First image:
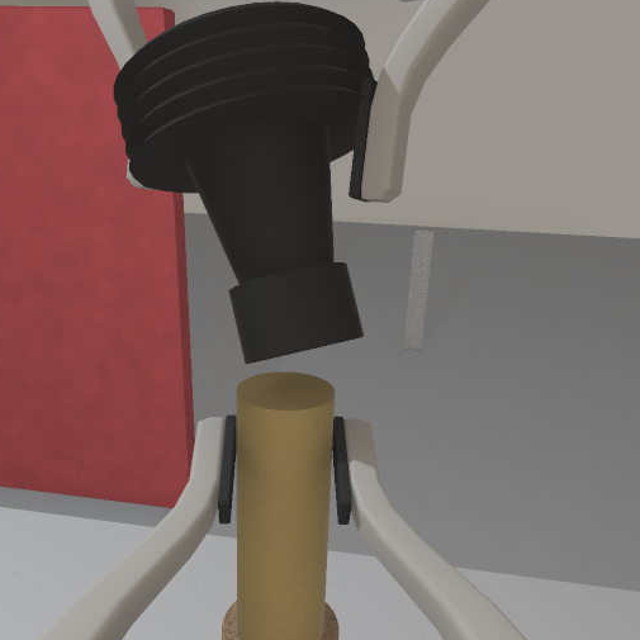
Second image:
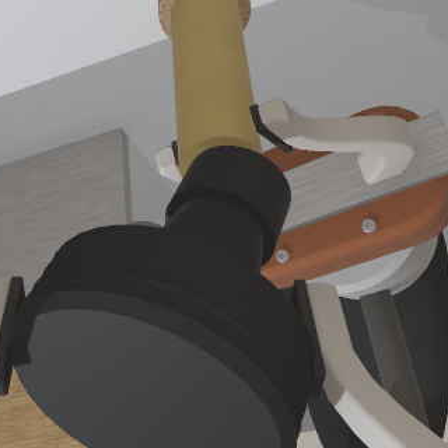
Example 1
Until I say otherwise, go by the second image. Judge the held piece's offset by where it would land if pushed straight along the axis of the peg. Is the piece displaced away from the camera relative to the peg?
No

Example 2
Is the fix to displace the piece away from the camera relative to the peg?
Yes

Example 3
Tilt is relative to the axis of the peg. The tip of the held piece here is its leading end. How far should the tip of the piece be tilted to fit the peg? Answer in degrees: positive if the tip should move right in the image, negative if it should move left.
-21°

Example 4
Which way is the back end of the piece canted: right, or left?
It's canted left.

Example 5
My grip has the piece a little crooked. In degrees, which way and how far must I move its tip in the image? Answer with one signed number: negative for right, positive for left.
21°

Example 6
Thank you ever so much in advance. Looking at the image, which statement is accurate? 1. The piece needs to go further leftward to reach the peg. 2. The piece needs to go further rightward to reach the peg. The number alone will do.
1

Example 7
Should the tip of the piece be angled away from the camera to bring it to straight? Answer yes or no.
no

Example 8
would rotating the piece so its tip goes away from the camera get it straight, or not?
no
